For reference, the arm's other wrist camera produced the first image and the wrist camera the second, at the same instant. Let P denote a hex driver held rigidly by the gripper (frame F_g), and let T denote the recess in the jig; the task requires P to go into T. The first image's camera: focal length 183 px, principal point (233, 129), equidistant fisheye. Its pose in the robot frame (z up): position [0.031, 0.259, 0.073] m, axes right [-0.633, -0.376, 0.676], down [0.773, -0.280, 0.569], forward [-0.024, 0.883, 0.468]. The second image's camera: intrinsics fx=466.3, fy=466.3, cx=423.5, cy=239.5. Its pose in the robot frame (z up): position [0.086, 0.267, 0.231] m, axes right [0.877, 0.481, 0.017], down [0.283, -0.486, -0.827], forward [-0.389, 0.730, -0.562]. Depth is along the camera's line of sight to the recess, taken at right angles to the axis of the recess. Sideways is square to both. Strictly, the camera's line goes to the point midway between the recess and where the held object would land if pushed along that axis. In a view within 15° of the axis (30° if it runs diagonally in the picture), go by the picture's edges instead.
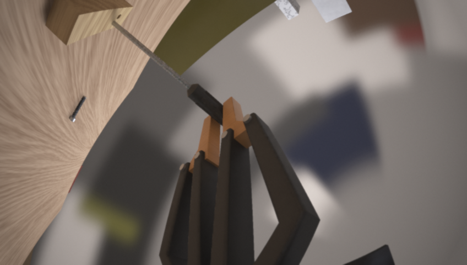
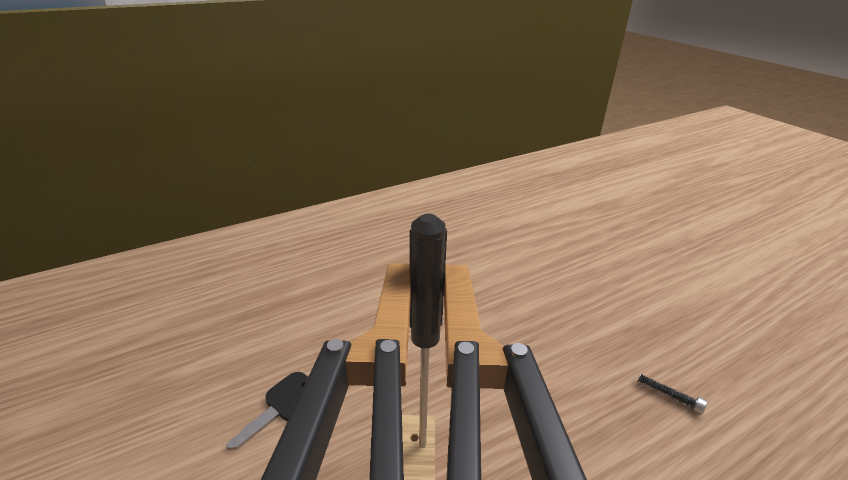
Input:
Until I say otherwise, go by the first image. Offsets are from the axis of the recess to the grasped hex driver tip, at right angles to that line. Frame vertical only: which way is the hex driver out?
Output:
Toward the bottom

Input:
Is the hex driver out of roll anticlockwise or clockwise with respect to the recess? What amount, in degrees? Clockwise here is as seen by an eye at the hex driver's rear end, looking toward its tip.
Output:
Hard to tell from this view: probably between 29° clockwise and 6° anticlockwise. A closer look or another angle would help.
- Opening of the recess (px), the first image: (119, 16)
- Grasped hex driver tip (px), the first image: (113, 22)
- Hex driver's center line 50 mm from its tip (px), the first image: (166, 67)
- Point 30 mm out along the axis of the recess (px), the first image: (149, 42)
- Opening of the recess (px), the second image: (414, 437)
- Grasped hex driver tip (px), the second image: (422, 445)
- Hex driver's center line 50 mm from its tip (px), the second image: (424, 377)
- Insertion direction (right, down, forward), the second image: [-0.02, 0.83, 0.56]
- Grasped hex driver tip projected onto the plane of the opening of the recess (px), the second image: (422, 445)
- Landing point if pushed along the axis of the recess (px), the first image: (112, 22)
